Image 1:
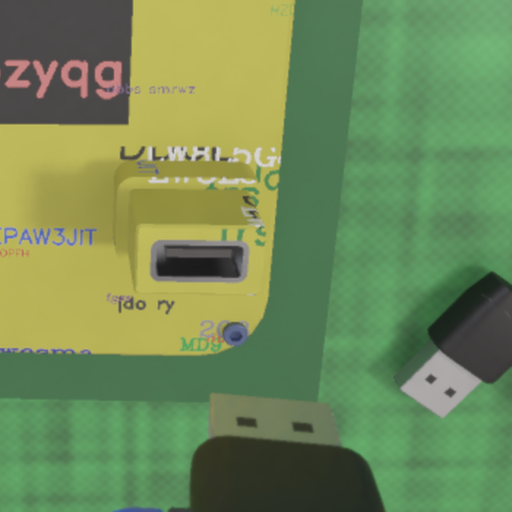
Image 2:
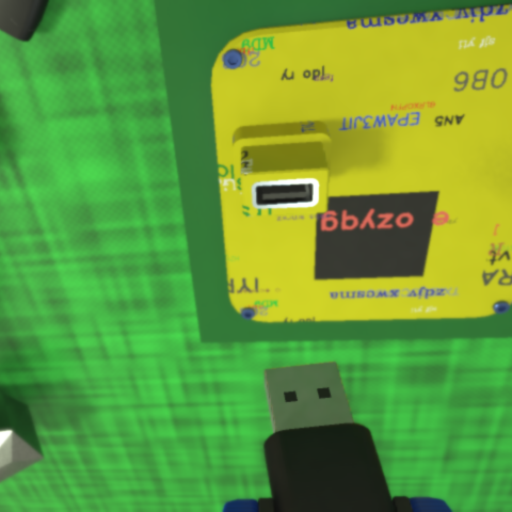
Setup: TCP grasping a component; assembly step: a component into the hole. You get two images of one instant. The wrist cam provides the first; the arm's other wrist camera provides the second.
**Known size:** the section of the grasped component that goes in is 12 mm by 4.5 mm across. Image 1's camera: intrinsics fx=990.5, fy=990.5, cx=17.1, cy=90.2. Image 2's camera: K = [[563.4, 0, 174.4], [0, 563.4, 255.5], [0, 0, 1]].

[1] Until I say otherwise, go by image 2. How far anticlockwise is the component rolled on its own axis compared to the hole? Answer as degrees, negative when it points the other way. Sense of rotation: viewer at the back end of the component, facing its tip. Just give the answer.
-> 0
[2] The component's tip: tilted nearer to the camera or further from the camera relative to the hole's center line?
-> Nearer
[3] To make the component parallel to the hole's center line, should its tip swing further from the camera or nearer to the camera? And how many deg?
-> Further, 9°
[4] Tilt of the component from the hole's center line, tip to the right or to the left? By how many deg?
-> Left, 7°
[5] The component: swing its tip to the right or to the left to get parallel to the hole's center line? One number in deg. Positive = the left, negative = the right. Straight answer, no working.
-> -7
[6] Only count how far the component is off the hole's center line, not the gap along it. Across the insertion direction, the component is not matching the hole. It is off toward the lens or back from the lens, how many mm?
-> Back from the lens, 6.6 mm.
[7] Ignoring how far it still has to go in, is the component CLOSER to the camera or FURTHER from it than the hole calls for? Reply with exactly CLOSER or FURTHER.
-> FURTHER
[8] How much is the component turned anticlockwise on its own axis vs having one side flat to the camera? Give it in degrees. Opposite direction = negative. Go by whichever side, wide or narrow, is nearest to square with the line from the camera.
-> -9
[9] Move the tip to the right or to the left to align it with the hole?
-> Right
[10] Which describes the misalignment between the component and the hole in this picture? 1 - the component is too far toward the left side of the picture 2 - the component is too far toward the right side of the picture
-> 1
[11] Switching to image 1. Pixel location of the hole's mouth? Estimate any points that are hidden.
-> [199, 261]
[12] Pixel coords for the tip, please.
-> [268, 417]
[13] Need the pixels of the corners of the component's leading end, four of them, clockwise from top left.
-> [209, 391], [329, 402], [326, 443], [207, 431]
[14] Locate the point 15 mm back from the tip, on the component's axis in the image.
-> [282, 501]
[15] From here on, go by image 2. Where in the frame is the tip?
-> [299, 371]
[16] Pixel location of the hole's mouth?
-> [284, 194]
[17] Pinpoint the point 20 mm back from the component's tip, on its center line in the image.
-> [328, 491]
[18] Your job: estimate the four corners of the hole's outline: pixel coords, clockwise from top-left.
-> [255, 185], [314, 182], [313, 202], [256, 205]
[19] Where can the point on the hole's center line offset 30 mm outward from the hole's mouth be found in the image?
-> [294, 281]
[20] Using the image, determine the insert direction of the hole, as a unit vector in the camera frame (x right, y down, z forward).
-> [0.09, -0.62, 0.78]
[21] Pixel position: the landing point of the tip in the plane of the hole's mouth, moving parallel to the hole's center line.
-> [283, 218]
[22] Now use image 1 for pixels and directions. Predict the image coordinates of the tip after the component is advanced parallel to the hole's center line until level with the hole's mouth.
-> [204, 220]
